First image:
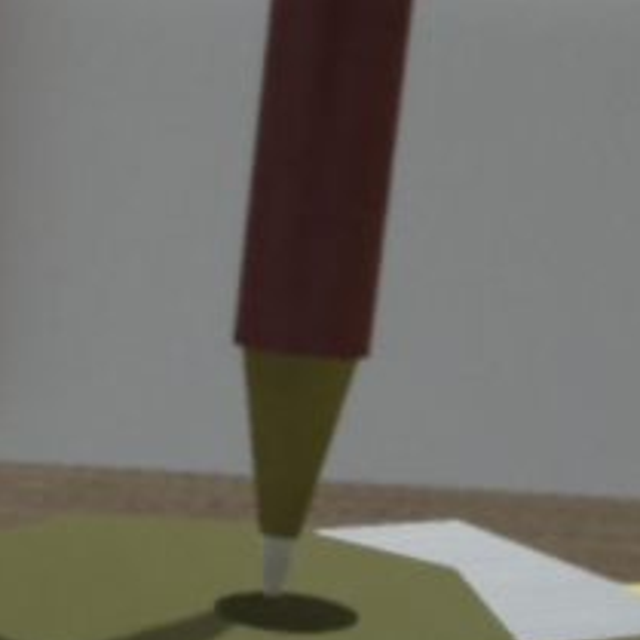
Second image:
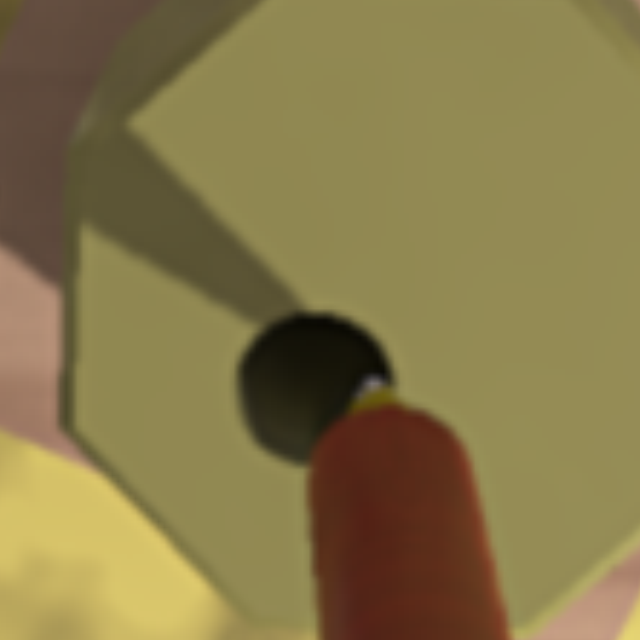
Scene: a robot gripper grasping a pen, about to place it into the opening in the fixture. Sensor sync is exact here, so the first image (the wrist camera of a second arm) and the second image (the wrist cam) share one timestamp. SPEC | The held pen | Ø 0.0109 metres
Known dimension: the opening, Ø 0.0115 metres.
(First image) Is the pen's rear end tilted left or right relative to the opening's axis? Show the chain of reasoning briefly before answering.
Leading end at (272, 594)
30 mm back along its center line: (315, 220)
If it were straight, that would be at (300, 220)
The difference has a component of 14.8 px right
At about 13.02 px/mm, that's 14.8 / 13.02 = 1.1 mm
Its rear end leans asin(1.1 / 30) = 2° that way, so its leading end points left
Final answer: right

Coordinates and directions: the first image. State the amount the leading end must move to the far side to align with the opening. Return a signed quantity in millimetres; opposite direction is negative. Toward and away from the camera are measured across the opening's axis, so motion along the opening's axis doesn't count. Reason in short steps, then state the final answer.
The first image: leading end at (272, 594), opening at (285, 611)
The second image: leading end at (374, 386), opening at (314, 389)
Let g be the gap along the axis, d the offset away from the first image's camera, and s the offset to the right in the first image
s ≈ -1.1 mm
In the first image it looks 1.3 mm out along the axis: 0.96 g + 0.28 d = 1.3
In the second image it looks 4.2 mm across the axis (right is positive): 0.99 d - 0.14 s = 4.2
Solving: g = 0.2 mm, d = 4.1 mm
Final answer: -4.1

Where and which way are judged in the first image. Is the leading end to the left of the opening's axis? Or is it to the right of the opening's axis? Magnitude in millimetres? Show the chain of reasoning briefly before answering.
Leading end at (272, 594), opening at (285, 611)
Gap along the axis ≈ 0.2 mm
Pushed straight in, it lands at (271, 596)
Its miss has a component of 14.3 px left
Scale that way ≈ 12.7 px/mm
Offset = 14.3 / 12.7 = 1.1 mm
Final answer: 1.1 mm left

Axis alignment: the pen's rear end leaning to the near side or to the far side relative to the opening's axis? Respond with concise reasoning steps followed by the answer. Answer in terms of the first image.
If it were straight, the pen would be seen about 74° from end-on
It's seen about 78° from end-on
Its rear end leans 78 - 74 = 4° to the far side, so its leading end points to the near side
Final answer: far side
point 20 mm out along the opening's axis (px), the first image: (304, 359)
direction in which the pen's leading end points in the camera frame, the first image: [-0.09, 0.98, 0.17]
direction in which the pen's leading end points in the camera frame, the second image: [-0.10, -0.27, 0.96]
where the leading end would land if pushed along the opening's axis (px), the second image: (374, 385)
